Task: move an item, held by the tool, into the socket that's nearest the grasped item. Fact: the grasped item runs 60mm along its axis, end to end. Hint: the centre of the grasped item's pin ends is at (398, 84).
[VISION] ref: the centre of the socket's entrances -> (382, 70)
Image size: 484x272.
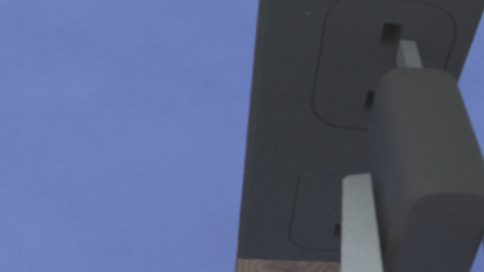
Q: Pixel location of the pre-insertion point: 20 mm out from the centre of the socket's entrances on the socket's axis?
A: (390, 116)

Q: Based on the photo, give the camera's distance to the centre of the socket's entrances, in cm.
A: 17.5 cm

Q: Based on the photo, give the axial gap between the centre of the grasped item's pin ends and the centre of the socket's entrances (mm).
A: 2.5 mm

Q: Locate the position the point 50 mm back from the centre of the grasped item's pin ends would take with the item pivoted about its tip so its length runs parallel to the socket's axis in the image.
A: (426, 218)

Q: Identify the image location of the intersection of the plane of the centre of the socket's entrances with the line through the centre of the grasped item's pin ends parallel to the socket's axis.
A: (397, 79)

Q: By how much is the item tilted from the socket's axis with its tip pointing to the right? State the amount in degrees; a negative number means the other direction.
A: -1

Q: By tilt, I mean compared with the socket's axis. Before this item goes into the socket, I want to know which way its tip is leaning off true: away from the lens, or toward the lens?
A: Away from the lens

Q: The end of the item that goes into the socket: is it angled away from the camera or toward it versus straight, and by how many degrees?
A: Away from the camera, 2°

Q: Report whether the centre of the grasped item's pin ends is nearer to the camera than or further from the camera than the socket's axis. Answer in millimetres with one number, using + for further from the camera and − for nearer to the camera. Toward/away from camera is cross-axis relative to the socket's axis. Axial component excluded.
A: 3.9

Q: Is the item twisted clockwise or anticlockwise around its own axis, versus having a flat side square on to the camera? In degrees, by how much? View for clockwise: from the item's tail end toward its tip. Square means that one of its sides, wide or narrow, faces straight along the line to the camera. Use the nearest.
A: clockwise, 20 degrees

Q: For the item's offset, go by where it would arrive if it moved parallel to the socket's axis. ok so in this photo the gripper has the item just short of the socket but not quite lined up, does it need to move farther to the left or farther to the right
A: farther to the left

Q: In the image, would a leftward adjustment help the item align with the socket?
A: Yes

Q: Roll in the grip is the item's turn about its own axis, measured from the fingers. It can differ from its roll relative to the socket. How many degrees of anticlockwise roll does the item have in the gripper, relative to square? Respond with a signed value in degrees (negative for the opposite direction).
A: -13

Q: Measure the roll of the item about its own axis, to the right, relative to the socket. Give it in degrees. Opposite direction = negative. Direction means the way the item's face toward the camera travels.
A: -4

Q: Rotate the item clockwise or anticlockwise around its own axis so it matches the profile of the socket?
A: clockwise
